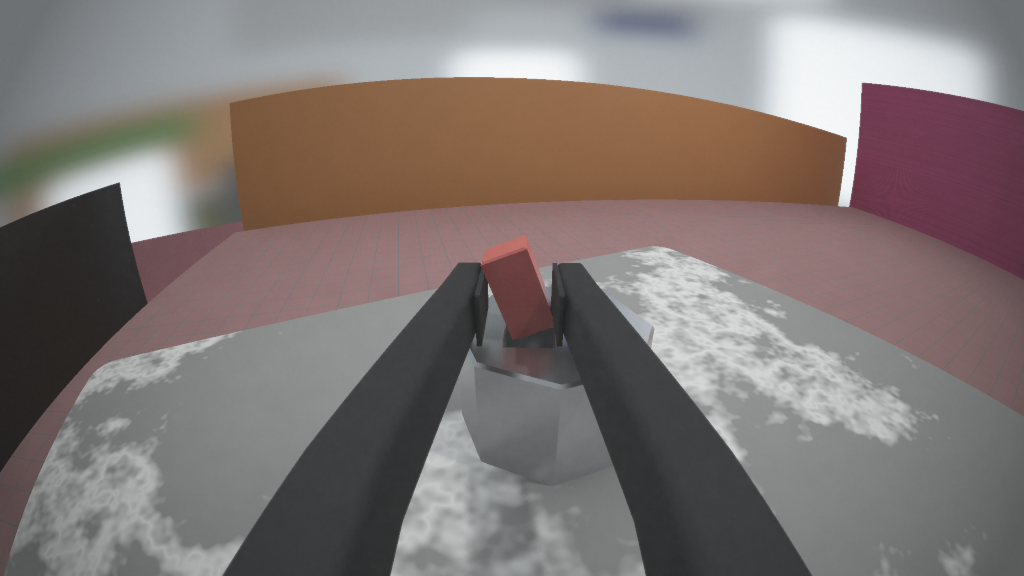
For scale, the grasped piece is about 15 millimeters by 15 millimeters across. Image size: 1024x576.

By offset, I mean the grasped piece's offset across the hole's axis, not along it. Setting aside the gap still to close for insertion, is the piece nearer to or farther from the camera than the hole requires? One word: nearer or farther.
farther
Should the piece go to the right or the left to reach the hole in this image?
The left
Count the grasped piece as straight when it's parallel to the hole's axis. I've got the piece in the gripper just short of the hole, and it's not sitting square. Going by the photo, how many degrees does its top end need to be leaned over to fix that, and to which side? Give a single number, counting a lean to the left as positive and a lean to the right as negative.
-21°
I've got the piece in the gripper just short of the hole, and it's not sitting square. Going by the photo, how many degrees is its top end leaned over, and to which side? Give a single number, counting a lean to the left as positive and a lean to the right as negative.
21°
